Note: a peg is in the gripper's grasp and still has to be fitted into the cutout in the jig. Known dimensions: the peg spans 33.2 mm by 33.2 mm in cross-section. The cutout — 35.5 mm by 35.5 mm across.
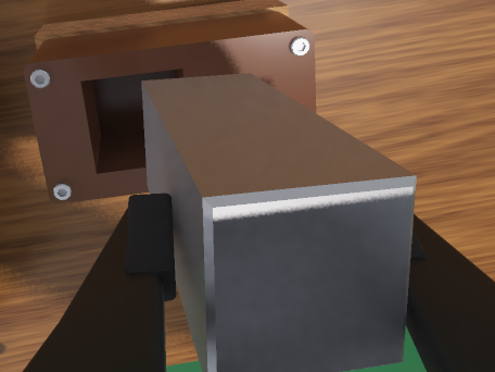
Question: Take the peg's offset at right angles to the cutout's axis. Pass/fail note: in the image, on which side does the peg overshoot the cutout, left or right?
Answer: Right
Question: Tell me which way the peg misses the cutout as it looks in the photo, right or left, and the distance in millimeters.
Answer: Right, 18.9 millimeters
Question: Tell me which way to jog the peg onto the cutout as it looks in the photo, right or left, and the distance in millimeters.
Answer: Left, 18.9 millimeters
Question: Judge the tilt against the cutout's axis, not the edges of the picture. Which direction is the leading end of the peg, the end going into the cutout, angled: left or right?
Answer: left
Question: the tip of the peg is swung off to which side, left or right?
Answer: left
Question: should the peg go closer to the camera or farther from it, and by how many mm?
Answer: farther from the camera, 4.5 mm
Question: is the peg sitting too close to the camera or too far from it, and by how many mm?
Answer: too close to the camera, 4.5 mm
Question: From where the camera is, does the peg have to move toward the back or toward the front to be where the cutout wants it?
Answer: back
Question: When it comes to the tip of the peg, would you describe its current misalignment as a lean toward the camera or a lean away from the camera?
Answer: Away
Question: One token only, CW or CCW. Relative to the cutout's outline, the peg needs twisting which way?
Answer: CCW
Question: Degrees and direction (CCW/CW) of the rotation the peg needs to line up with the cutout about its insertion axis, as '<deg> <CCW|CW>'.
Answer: 4.4 CCW
